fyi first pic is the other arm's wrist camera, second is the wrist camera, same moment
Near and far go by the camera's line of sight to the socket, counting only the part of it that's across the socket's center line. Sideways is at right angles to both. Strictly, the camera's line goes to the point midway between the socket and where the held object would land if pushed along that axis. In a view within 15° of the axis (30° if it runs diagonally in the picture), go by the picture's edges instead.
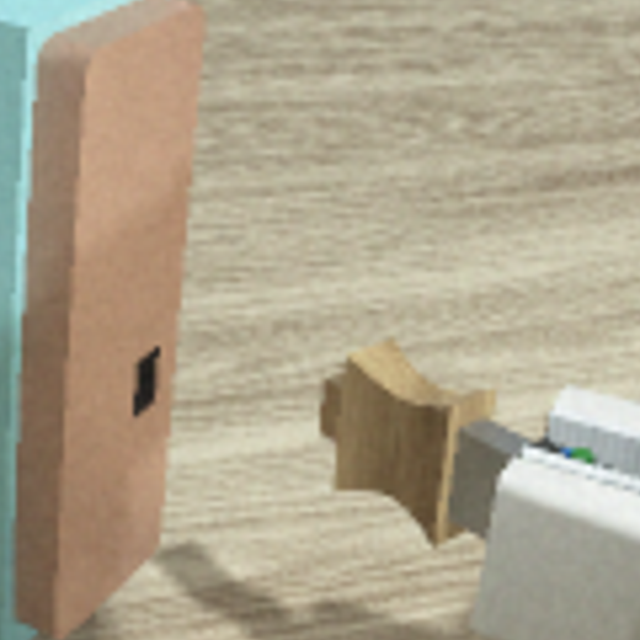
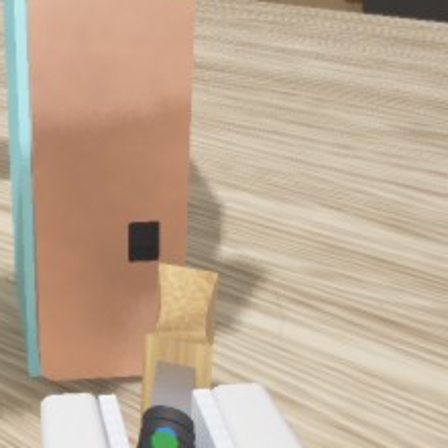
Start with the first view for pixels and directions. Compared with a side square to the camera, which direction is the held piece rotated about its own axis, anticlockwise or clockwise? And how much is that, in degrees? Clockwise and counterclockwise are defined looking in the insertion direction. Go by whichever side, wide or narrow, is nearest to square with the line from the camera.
Unclear from this view: probably between 29° anticlockwise and 69° anticlockwise. I'd look again from closer, or from another side.
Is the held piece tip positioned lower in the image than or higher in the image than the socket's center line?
Higher
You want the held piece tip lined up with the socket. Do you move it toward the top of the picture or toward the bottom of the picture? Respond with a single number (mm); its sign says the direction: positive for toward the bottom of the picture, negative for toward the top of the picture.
5.7
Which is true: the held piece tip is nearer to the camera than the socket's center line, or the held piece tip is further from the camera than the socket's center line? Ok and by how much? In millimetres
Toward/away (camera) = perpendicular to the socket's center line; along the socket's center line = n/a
Nearer, 3.6 mm
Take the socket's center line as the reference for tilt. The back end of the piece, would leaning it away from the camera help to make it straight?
Yes
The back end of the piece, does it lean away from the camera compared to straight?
No
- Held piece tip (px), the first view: (334, 401)
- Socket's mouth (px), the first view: (146, 382)
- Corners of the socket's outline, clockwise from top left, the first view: (136, 362), (159, 344), (155, 402), (132, 420)
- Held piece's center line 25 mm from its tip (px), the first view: (476, 474)
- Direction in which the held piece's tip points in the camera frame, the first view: [-0.69, -0.23, 0.68]
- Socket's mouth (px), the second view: (143, 241)
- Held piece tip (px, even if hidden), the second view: (187, 304)
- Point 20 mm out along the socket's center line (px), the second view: (171, 305)
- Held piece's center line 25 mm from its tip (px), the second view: (173, 413)
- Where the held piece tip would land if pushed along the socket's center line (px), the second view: (144, 212)
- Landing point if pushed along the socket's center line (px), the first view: (149, 340)
